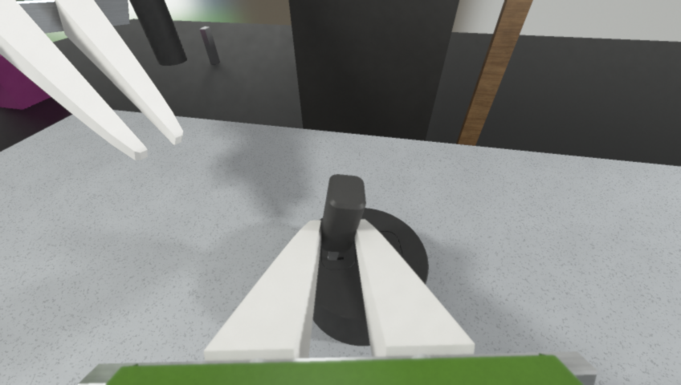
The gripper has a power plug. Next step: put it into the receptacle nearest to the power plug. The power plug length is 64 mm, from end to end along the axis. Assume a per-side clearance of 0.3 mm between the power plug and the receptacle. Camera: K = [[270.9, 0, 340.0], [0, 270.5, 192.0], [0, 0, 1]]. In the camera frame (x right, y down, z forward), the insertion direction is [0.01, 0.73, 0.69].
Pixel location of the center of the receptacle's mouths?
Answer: (338, 250)

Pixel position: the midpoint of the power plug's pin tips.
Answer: (332, 251)

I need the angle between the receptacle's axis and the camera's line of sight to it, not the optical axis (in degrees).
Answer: 35°

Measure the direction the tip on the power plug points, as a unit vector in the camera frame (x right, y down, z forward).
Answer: [-0.15, 0.66, 0.73]

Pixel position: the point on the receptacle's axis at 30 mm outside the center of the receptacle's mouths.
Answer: (337, 222)

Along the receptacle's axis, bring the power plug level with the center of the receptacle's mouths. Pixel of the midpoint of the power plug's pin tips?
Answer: (332, 252)

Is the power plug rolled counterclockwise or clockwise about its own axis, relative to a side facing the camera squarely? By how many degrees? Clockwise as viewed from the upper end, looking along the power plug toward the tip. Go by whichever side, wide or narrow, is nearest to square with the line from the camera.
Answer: counterclockwise, 12°

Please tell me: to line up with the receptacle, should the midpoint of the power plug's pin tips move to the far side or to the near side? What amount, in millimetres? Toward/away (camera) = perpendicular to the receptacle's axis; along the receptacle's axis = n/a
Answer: far side, 1.0 mm

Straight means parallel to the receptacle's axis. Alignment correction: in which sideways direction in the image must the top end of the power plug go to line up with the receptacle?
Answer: Left

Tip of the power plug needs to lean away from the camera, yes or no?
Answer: No

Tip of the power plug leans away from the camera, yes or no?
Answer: Yes
